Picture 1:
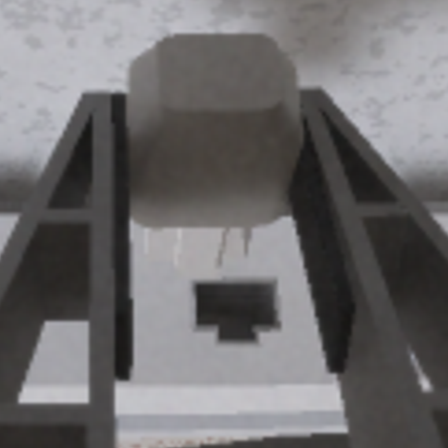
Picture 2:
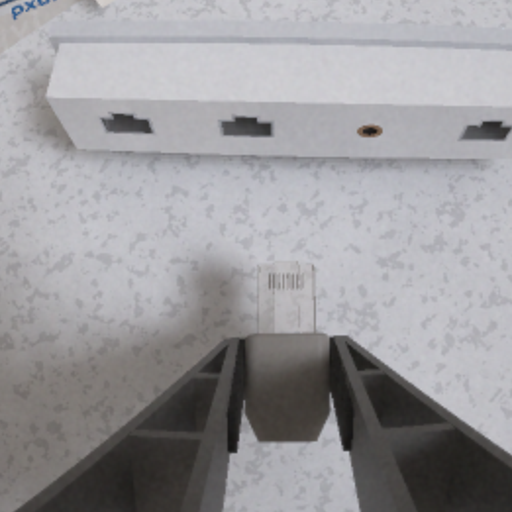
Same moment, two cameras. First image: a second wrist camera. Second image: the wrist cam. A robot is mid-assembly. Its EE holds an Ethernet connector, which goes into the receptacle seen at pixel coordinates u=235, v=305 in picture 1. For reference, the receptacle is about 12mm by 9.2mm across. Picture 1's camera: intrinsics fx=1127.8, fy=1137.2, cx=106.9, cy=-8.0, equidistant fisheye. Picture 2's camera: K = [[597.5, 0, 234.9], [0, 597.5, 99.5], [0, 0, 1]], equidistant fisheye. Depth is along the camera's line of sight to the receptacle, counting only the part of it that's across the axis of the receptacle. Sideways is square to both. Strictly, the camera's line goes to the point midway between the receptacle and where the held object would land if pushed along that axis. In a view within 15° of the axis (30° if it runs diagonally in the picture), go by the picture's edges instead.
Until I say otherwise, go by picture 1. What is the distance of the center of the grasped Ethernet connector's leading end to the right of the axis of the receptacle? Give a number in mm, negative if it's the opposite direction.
-8.2

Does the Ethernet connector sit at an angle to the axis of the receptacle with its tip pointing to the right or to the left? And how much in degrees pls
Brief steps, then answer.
Tip at [194, 235]
30 mm back along its center line: [214, 108]
If it were straight, that would be at [230, 111]
The difference has a component of 16.3 px to the left
At about 10.38 px/mm, that's 16.3 / 10.38 = 1.6 mm
Its back end leans asin(1.6 / 30) = 3° that way, so its tip points to the right
Answer: 3° right

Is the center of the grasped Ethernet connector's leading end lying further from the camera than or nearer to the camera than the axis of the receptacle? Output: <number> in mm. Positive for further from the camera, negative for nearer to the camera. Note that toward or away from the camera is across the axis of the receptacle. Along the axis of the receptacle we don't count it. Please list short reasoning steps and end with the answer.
Picture 1: tip at [194, 235], receptacle at [235, 305]
Picture 2: tip at [285, 267], receptacle at [246, 128]
Let g be the gap along the axis, d the offset away from picture 1's camera, and s the offset to the right in picture 1
s ≈ -8.2 mm
In picture 1 it looks 5.7 mm out along the axis: 0.37 g + 0.93 d + 0.06 s = 5.7
In picture 2 it looks 28.8 mm out along the axis: 0.88 g + 0.46 d - 0.14 s = 28.8
Solving: g = 35.3 mm, d = -7.4 mm
Answer: -7.4

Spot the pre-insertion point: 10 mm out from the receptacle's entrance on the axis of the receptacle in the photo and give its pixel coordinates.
[245, 281]

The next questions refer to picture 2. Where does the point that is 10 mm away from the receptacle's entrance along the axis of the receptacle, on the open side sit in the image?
[244, 165]

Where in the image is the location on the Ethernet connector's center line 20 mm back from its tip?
[287, 361]

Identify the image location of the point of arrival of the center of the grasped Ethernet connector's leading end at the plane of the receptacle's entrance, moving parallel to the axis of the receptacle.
[289, 121]

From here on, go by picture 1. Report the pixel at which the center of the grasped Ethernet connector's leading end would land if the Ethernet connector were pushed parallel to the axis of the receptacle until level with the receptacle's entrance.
[166, 329]
